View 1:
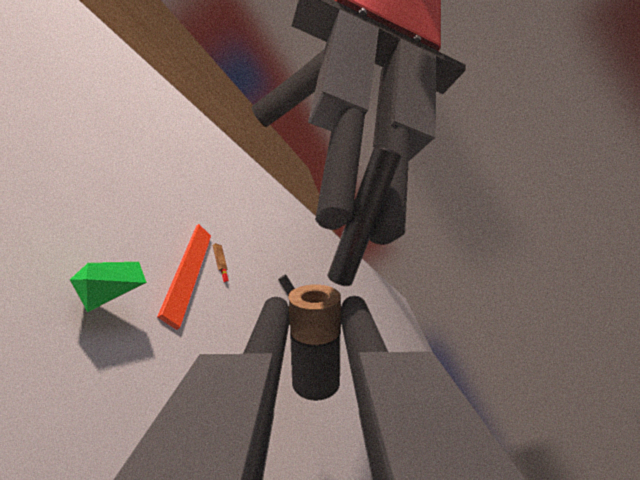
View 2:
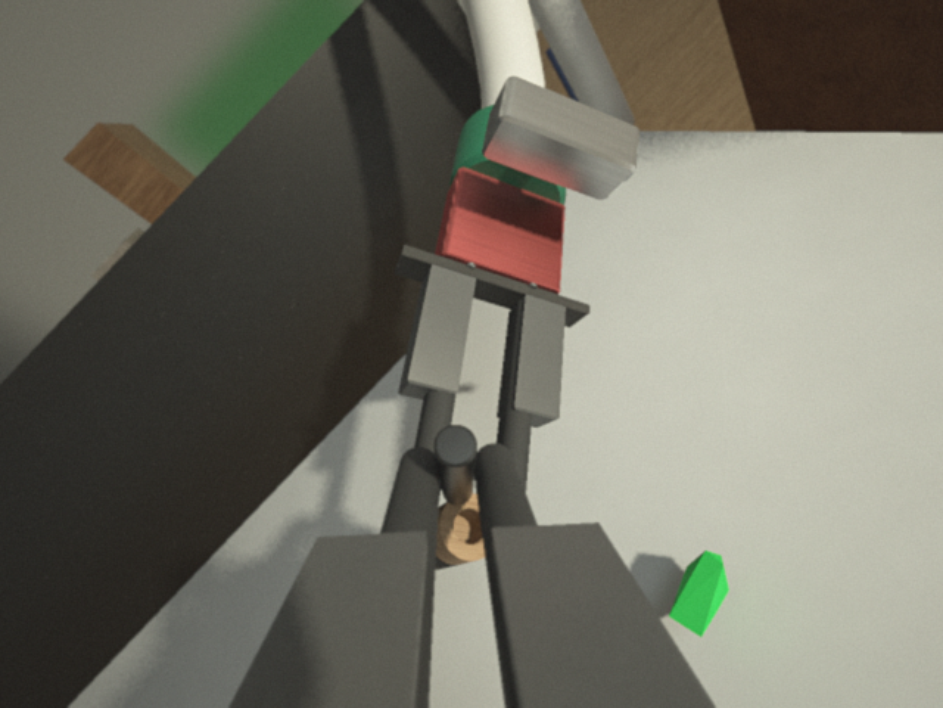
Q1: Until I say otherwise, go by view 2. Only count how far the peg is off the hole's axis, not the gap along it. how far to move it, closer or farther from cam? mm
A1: farther, 3.5 mm

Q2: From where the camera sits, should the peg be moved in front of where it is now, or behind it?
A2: behind

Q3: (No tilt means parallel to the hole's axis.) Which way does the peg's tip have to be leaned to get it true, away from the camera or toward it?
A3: Toward

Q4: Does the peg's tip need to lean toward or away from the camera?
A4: It needs to lean toward the camera.

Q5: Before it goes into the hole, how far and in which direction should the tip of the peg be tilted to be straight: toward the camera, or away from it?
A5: 18° toward the camera

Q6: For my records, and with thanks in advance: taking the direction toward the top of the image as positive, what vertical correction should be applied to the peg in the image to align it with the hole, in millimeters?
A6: -13.9 mm

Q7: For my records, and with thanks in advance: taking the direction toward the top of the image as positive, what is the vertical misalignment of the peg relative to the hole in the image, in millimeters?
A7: +13.9 mm
